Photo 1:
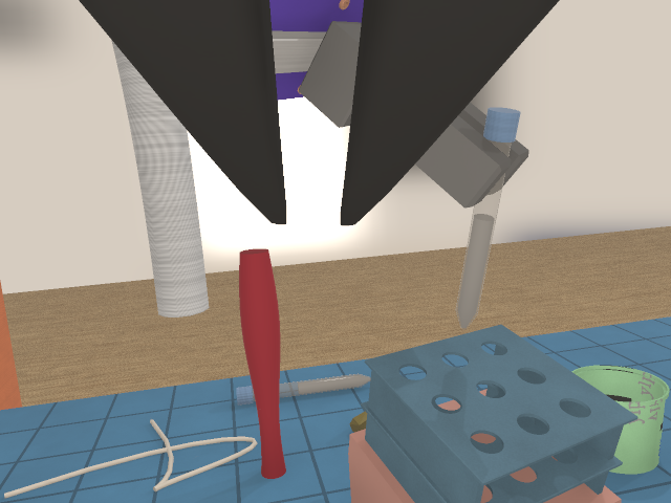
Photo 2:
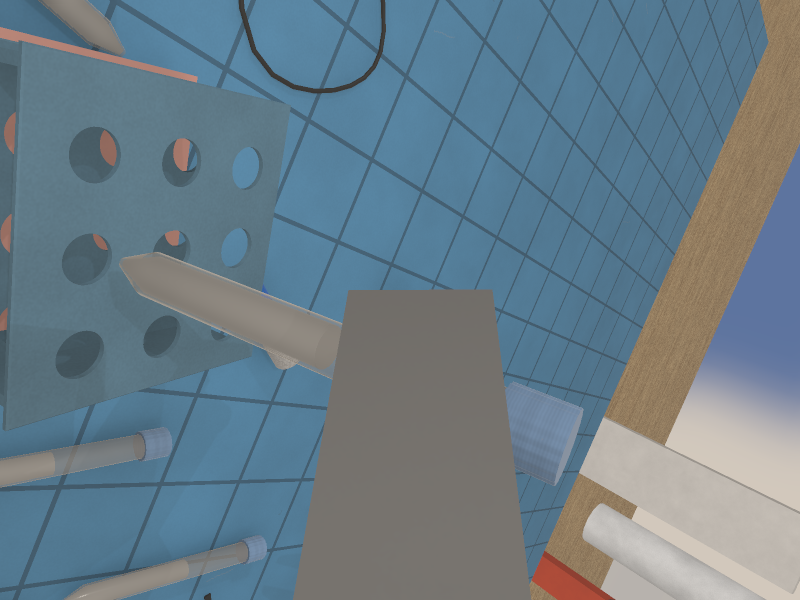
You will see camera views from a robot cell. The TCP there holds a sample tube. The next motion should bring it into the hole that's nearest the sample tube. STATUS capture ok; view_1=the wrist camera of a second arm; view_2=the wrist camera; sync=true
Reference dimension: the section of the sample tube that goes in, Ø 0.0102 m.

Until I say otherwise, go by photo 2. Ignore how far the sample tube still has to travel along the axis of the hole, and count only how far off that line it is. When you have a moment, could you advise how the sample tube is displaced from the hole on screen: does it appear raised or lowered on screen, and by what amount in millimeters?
Raised, 2.6 mm
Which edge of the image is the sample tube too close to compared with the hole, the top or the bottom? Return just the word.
top
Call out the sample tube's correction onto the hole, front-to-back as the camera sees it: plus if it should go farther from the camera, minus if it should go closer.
+3.3 mm
